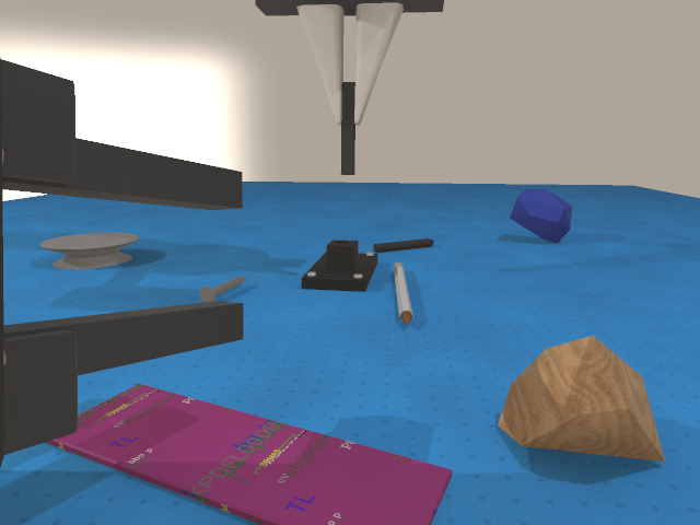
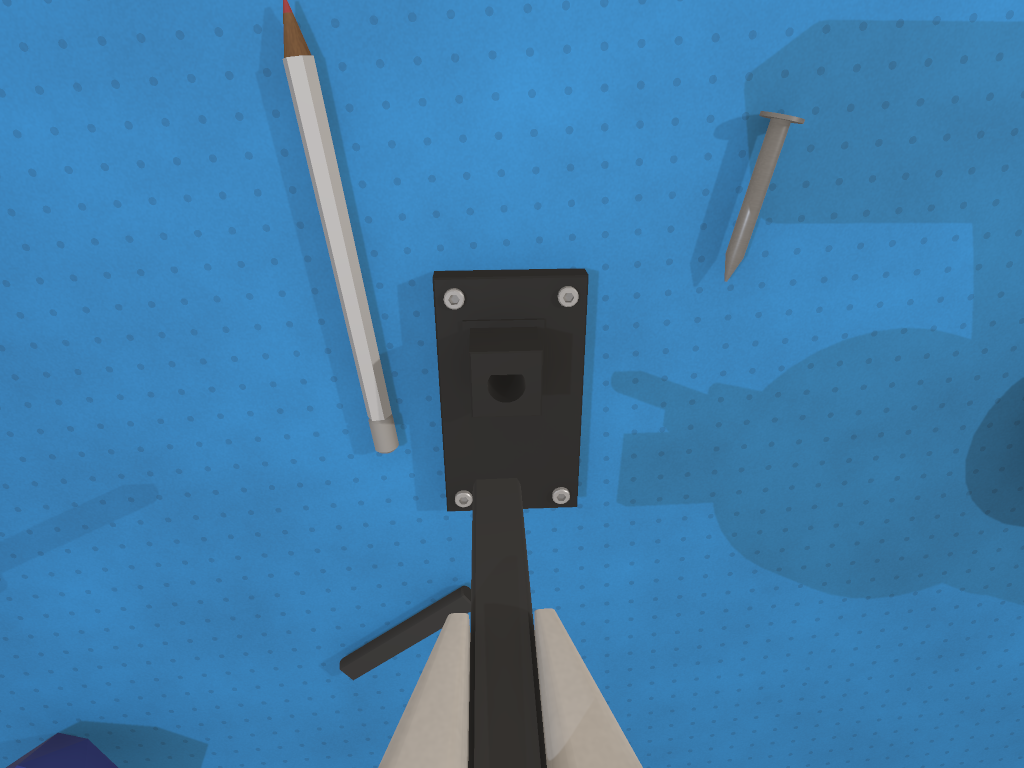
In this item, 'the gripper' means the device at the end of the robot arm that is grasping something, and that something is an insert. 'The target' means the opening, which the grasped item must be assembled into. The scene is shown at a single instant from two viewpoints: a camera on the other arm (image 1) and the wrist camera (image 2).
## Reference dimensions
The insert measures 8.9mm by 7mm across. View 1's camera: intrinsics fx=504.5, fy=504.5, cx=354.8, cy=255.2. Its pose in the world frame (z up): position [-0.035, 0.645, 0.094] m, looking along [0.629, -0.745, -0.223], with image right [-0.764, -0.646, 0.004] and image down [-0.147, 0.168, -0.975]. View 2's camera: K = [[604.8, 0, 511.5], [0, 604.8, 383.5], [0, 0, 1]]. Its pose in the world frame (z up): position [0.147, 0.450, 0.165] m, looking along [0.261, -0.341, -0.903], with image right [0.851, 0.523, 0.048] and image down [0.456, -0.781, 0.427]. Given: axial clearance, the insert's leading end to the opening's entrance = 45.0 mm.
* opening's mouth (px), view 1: (342, 242)
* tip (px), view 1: (347, 175)
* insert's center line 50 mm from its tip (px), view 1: (348, 95)
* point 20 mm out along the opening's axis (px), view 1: (342, 213)
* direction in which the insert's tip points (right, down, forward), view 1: [-0.02, 0.99, 0.16]
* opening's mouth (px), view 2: (506, 385)
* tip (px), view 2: (496, 487)
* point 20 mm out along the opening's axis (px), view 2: (510, 423)
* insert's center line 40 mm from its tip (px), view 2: (504, 686)
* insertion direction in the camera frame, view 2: [-0.05, -0.43, 0.90]
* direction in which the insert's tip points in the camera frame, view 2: [-0.05, -0.48, 0.87]
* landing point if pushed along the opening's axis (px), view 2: (492, 384)
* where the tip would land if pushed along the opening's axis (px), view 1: (347, 243)

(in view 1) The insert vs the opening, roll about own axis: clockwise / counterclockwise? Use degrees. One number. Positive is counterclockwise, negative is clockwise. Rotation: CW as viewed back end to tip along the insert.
1

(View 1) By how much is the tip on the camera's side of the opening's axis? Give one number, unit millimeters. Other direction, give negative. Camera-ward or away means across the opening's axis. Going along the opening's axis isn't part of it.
1.1

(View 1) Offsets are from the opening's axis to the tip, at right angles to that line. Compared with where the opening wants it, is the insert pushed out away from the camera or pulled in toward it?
Pulled in

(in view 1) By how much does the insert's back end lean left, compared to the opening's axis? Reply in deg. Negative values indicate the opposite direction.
-1

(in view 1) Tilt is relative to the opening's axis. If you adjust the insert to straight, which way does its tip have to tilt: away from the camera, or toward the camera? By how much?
Away from the camera, 4 degrees

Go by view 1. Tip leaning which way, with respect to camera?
Toward the camera.

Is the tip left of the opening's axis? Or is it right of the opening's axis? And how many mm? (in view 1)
right, 3.5 mm

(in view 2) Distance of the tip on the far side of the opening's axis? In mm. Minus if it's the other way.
-0.6

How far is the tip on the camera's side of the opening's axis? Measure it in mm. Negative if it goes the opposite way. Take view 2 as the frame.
0.6
